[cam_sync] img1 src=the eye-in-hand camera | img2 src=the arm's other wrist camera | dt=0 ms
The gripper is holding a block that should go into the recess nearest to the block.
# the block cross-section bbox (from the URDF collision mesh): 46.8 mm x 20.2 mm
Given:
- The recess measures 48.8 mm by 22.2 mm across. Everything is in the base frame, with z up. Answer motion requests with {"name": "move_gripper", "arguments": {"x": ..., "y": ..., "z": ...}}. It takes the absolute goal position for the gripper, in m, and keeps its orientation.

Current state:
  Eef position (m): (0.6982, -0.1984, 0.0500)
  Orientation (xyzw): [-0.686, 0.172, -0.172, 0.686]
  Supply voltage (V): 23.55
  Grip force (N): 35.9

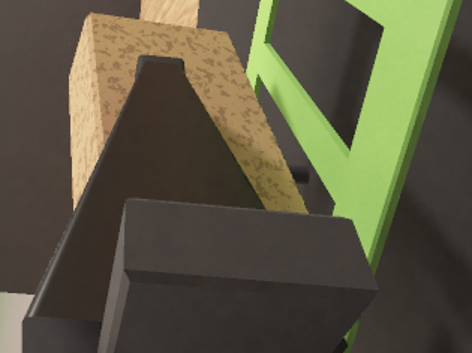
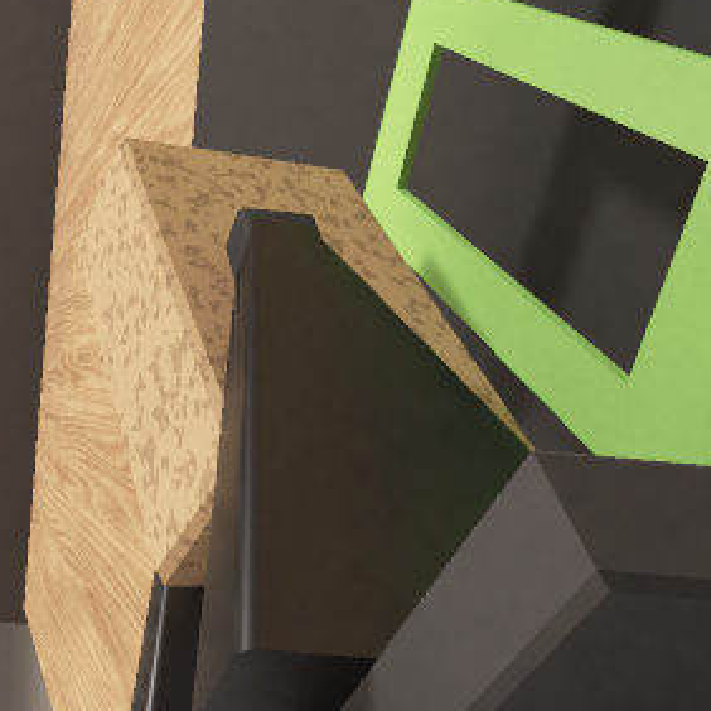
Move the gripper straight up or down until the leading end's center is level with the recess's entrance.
{"name": "move_gripper", "arguments": {"x": 0.6982, "y": -0.1984, "z": 0.0417}}
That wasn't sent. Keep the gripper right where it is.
{"name": "move_gripper", "arguments": {"x": 0.6982, "y": -0.1984, "z": 0.0500}}
